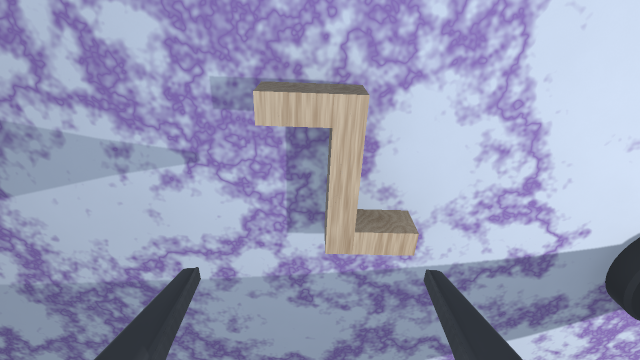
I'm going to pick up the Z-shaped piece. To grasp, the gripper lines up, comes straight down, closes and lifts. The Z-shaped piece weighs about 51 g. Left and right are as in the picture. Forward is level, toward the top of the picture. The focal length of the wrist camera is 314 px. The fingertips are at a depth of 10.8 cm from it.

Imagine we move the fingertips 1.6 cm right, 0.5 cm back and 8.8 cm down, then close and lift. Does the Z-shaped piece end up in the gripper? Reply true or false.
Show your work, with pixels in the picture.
Open fingertips: (277, 172) and (406, 174)
Their height above the table: 1.6 cm
Way in: clear.
The fingers overlap it by 1.1 cm from their tips.
Width at the pads: 1.7 cm
Once gripped, the pads press on it head-on.
Weight: about 51 g
Center of mass: (342, 174), 0.2 cm horizontally from the middle of where it's gripped
The pads can hold that.
Answer: true
